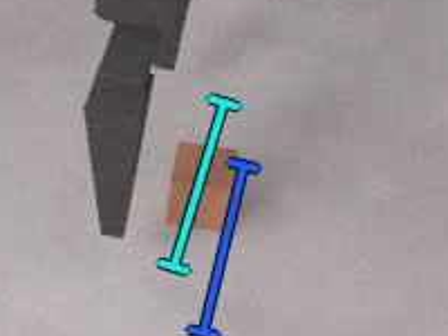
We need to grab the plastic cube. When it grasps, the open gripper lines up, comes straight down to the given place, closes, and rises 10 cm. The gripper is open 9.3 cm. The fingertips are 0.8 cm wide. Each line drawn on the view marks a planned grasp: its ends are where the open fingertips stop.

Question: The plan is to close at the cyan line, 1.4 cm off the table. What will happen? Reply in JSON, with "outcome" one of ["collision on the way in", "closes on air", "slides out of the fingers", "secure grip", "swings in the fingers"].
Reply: {"outcome": "secure grip"}
